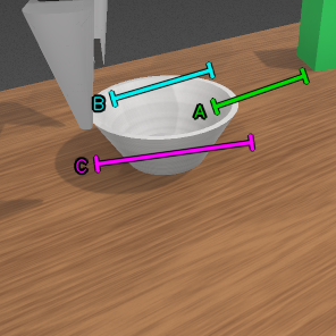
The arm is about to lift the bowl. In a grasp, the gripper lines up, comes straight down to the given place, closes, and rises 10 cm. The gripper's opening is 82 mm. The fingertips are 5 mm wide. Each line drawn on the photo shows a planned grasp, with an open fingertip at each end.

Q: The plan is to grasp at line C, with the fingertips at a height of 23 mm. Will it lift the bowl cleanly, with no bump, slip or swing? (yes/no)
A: no
